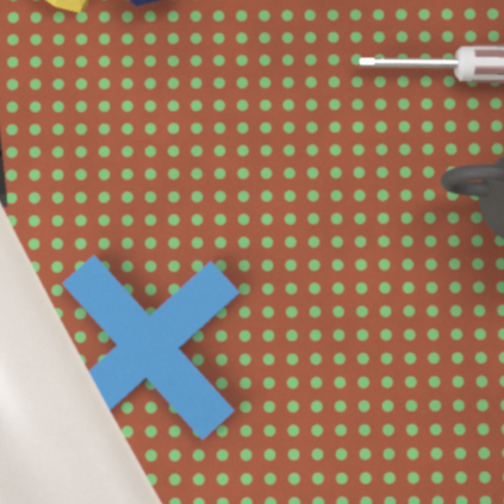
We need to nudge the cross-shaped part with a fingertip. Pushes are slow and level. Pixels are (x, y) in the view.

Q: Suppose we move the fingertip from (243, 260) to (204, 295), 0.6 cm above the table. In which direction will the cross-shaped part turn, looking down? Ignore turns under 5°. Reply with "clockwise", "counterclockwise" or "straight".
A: straight
